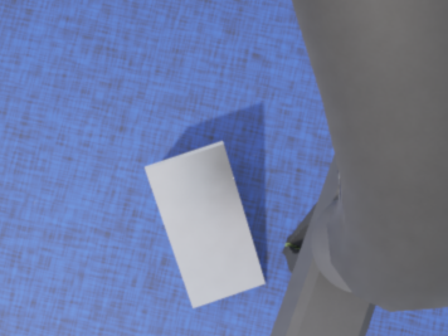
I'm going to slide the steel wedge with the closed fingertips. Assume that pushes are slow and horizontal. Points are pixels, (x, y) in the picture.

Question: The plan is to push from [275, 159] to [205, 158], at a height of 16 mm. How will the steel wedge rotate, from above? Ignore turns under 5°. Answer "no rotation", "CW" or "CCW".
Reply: CCW
